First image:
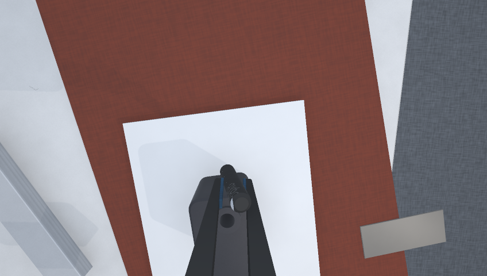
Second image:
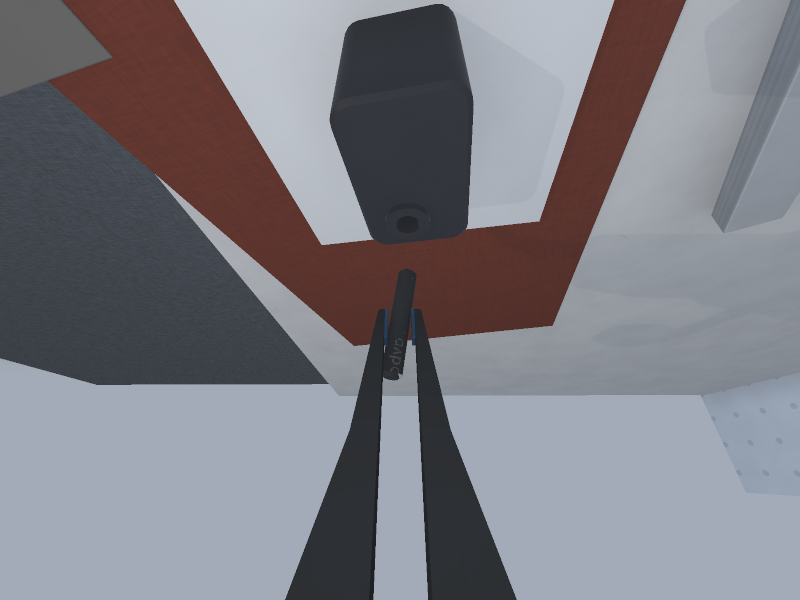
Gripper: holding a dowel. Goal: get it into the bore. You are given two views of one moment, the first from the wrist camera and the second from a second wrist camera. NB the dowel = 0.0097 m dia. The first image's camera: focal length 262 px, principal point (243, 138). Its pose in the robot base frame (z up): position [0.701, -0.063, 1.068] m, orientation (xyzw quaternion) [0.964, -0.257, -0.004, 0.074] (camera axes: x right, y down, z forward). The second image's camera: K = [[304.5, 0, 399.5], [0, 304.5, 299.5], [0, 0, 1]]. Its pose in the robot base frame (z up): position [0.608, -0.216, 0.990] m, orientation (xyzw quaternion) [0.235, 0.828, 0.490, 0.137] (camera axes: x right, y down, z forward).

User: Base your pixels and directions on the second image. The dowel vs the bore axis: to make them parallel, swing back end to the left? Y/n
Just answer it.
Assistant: no
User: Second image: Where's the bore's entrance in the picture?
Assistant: (407, 225)
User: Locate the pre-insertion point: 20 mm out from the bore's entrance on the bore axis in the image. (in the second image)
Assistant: (408, 263)
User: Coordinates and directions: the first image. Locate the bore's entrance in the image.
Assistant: (227, 220)
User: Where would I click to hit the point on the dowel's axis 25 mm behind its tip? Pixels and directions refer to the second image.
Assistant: (401, 315)
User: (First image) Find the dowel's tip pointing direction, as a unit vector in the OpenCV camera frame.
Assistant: [-0.18, -0.15, 0.97]
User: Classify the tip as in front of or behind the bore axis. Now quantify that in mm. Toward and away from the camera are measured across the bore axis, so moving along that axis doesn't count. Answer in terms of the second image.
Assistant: 35.0 mm behind
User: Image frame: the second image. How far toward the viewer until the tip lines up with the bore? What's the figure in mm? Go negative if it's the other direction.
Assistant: 35.0
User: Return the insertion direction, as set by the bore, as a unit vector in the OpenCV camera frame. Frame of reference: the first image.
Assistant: [-0.03, -0.14, 0.99]
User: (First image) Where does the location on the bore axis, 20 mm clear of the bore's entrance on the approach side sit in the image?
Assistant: (226, 235)
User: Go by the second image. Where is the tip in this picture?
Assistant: (407, 272)
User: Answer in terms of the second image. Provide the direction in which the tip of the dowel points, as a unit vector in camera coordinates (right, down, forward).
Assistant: [0.14, -0.87, 0.48]
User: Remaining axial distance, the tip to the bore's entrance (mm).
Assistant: 0.6 mm
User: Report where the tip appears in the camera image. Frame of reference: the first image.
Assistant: (227, 170)
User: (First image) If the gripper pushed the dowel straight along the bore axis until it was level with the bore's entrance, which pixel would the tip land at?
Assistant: (227, 170)
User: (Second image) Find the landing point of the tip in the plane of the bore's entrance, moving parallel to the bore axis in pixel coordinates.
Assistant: (407, 271)
